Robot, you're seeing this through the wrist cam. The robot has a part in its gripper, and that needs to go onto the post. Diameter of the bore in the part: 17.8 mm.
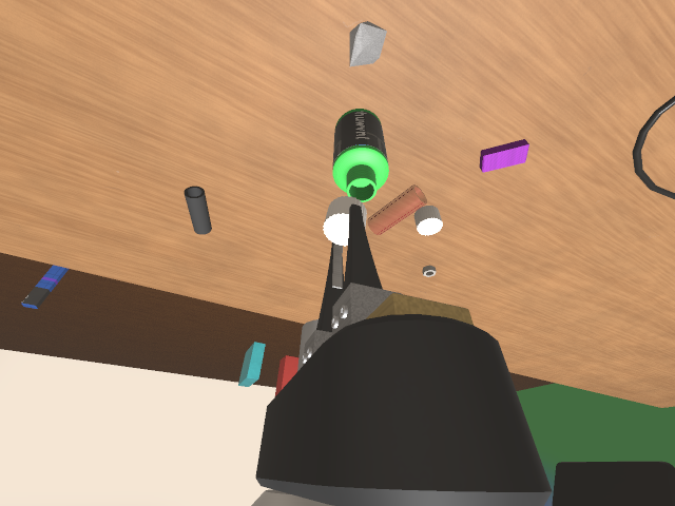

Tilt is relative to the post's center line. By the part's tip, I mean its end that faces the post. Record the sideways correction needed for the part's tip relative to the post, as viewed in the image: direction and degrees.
Left, 6°
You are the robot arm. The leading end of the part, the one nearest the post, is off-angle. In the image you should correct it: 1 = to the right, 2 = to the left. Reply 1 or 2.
2
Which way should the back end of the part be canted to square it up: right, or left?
It should be canted right.
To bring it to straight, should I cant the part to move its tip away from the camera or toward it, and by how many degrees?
Tip toward the camera, 7°
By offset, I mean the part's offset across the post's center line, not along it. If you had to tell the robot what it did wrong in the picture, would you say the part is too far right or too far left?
I'd say it's too far left.
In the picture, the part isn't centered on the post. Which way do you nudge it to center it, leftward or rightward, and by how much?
Rightward, 8.3 mm
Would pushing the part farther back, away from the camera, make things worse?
Yes
